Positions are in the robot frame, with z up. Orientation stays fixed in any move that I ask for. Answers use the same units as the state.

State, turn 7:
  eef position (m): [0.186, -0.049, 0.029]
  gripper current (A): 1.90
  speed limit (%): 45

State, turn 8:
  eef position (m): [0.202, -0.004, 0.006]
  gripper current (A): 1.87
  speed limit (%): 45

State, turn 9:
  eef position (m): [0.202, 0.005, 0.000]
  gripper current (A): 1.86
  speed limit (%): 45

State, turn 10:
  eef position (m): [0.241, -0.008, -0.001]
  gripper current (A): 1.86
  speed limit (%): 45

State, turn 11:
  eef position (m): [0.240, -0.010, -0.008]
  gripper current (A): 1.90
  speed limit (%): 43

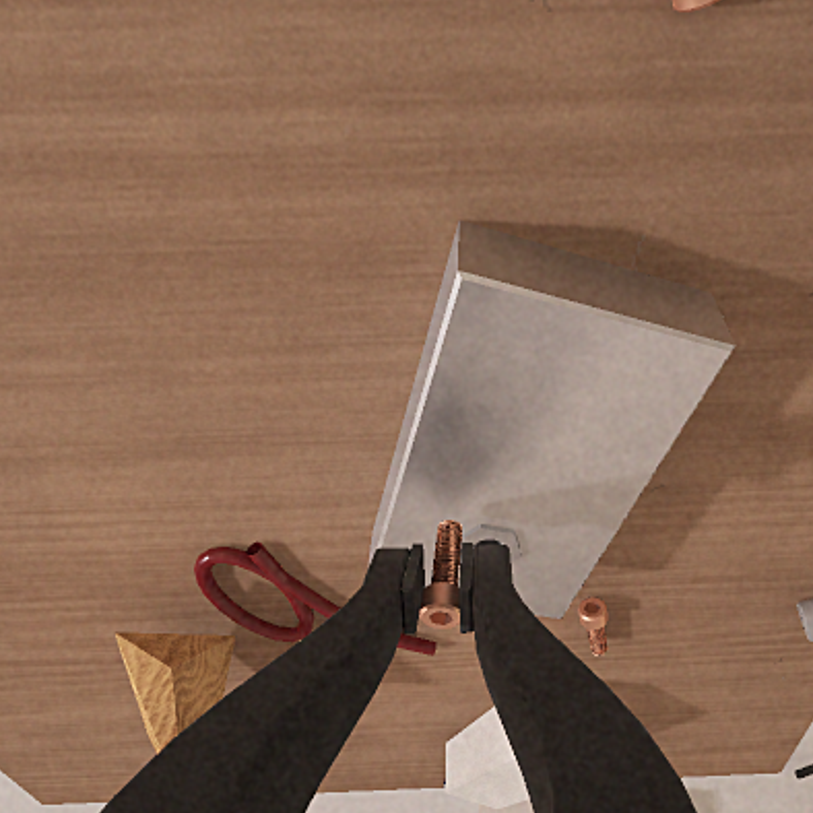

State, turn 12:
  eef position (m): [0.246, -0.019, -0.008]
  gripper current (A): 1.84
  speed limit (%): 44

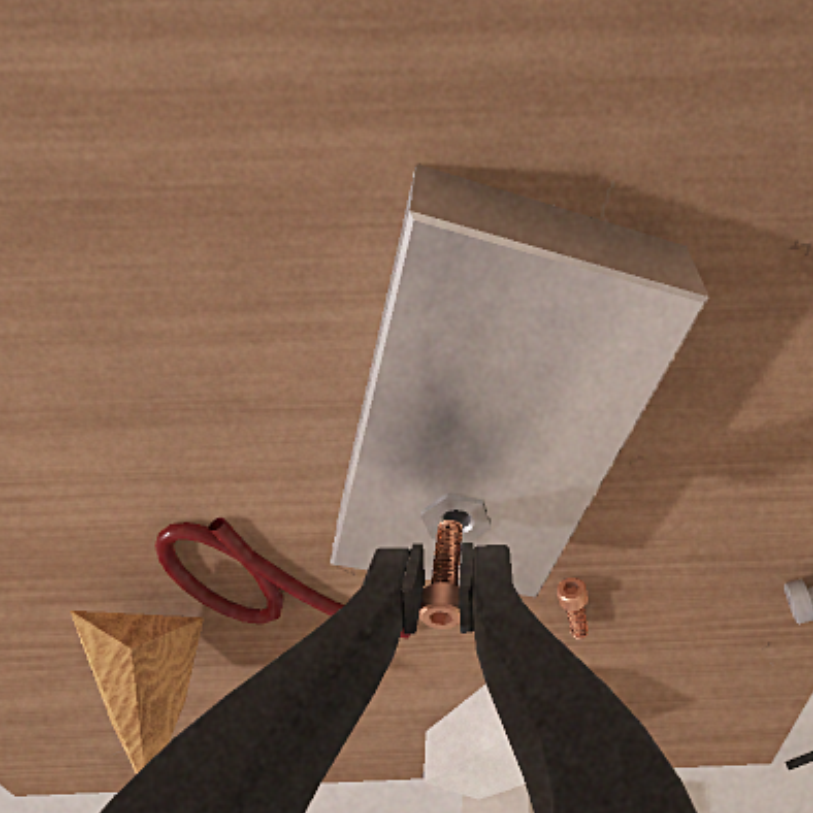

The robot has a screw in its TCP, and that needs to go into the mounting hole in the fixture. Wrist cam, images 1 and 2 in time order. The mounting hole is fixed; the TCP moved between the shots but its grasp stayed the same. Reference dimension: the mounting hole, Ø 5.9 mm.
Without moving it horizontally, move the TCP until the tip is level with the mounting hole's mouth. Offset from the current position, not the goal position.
[0.000, 0.000, -0.004]
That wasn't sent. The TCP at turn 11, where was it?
[0.240, -0.010, -0.008]
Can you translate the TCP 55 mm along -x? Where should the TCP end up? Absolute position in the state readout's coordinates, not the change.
[0.191, -0.019, -0.008]
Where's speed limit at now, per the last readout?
44%
